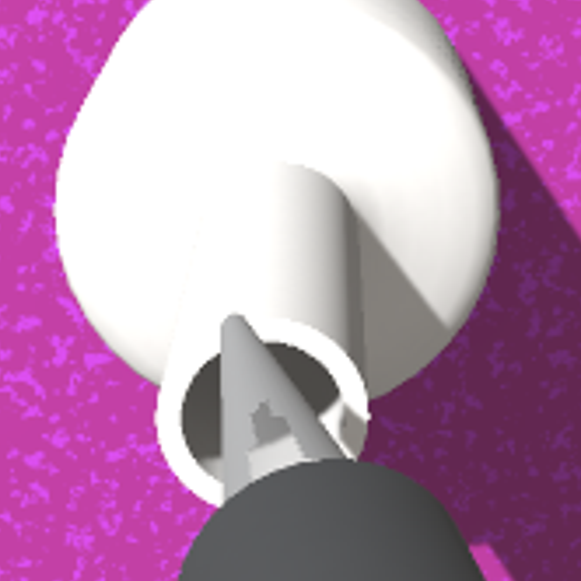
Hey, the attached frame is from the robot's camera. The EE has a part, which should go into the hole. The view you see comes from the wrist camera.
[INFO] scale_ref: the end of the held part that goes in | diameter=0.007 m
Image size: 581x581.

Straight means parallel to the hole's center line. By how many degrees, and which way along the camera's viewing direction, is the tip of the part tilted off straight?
4° away from the camera
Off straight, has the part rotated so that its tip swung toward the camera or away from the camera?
Away from the camera
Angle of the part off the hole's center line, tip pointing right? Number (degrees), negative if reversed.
-7
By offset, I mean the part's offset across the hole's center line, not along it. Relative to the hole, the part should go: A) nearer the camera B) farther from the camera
B
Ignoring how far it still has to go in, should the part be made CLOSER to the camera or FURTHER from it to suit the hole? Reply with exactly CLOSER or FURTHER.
FURTHER
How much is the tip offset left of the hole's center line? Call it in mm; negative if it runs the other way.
2.1
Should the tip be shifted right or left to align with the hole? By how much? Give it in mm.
2.1 mm right
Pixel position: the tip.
(234, 326)
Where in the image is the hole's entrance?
(263, 417)
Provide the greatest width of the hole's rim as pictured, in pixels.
164
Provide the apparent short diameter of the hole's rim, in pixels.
151
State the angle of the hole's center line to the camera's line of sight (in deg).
22
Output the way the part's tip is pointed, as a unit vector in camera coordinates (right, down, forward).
[-0.26, -0.17, 0.95]
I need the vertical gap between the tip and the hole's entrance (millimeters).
7.2
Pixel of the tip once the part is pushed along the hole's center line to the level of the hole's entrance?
(240, 283)
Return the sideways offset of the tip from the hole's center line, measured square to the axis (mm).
8.0
